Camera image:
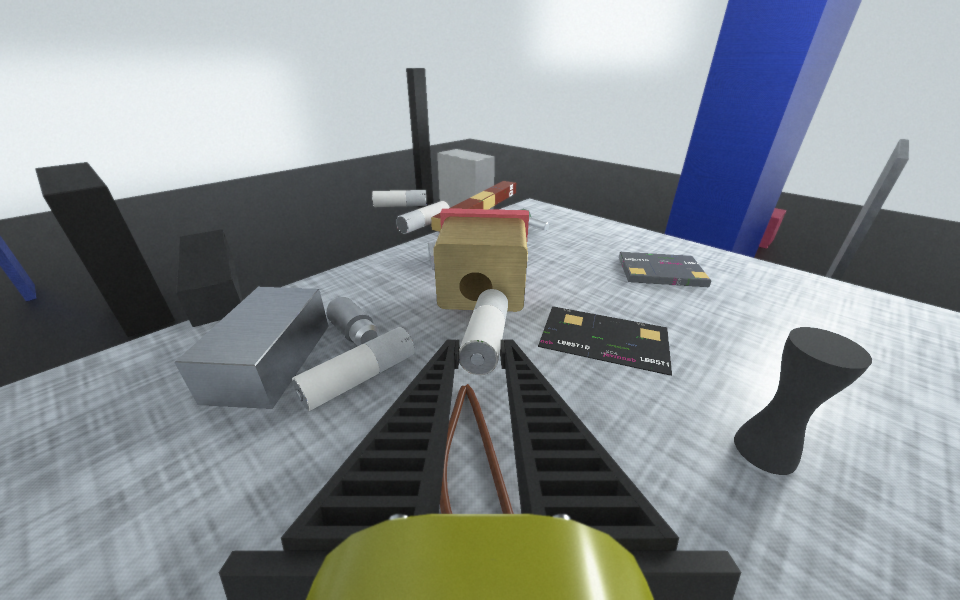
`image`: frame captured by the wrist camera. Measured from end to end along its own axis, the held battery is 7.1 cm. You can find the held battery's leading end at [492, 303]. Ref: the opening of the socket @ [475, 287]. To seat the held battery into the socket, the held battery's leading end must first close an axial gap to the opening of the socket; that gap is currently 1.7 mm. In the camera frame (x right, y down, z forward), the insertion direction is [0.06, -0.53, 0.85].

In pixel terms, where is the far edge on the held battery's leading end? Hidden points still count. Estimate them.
[491, 317]
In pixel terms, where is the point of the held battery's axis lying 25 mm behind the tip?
[488, 319]
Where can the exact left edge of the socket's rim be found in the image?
[459, 285]
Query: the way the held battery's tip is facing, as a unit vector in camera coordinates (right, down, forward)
[0.14, -0.40, 0.91]
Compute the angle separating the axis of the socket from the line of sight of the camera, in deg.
30
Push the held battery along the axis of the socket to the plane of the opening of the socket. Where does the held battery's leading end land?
[492, 301]
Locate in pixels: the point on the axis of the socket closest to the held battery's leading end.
[475, 288]
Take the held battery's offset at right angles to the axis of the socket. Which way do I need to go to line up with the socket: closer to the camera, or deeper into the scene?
Closer to the camera.
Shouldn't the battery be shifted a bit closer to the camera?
Yes
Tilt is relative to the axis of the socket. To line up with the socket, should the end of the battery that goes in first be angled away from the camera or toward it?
toward
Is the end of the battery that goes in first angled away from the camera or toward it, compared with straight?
away
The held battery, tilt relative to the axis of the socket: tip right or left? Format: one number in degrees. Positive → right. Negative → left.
5
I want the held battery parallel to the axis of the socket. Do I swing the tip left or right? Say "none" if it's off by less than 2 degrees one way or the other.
left
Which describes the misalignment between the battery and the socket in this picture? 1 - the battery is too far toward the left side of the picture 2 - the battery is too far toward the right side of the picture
2
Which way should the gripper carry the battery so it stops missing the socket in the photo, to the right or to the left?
It should carry it to the left.
